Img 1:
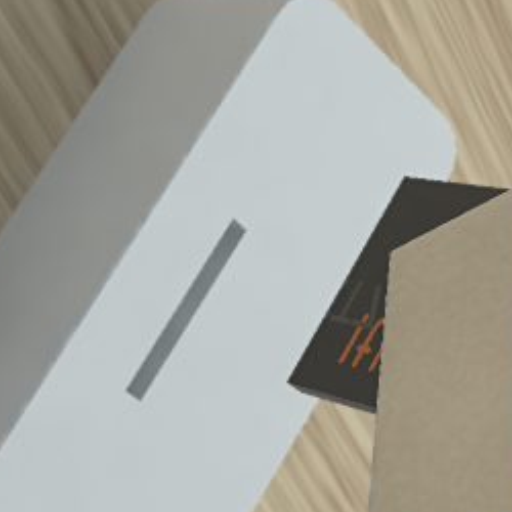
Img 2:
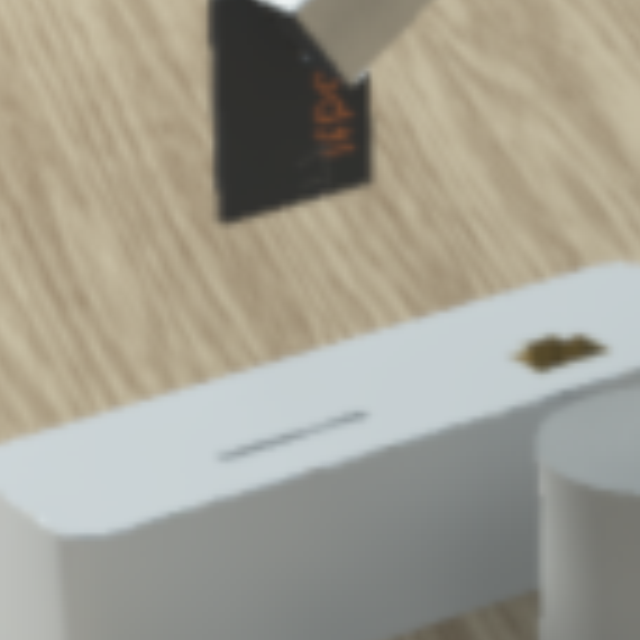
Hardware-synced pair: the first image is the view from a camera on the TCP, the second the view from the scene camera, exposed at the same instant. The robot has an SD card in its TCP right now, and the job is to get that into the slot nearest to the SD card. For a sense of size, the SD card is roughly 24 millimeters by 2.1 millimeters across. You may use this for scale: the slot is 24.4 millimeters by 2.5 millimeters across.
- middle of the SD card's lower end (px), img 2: [295, 203]
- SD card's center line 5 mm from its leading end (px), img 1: [382, 289]

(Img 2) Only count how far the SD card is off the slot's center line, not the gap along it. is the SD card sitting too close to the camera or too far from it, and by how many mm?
too close to the camera, 9 mm

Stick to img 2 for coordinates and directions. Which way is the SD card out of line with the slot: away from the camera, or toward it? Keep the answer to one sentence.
It is out of line toward the camera.
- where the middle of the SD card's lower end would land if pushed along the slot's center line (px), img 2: [307, 462]
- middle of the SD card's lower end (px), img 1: [351, 283]
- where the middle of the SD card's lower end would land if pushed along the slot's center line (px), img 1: [149, 246]
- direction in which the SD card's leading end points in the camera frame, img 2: [0.02, 0.85, 0.52]
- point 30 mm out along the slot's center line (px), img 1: [340, 343]
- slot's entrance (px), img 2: [293, 436]
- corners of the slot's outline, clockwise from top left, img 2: [213, 456], [361, 410], [371, 416], [223, 462]
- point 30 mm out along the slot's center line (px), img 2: [283, 236]
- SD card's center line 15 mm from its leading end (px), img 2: [292, 97]

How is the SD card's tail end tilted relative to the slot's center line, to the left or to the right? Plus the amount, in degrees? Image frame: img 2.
1 degree right
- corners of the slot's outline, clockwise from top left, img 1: [233, 217], [247, 229], [140, 401], [125, 390]
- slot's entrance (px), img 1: [187, 308]

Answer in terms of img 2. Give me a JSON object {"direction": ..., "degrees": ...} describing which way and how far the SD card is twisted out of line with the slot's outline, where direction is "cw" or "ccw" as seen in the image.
{"direction": "ccw", "degrees": 2}

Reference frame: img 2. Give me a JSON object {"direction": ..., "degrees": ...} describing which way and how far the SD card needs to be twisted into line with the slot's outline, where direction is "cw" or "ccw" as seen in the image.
{"direction": "cw", "degrees": 2}

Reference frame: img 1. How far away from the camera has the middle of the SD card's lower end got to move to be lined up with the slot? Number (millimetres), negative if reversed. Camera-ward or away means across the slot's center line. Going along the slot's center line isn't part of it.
6

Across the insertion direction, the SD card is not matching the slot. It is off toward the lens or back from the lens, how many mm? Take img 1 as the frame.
Toward the lens, 6 mm.
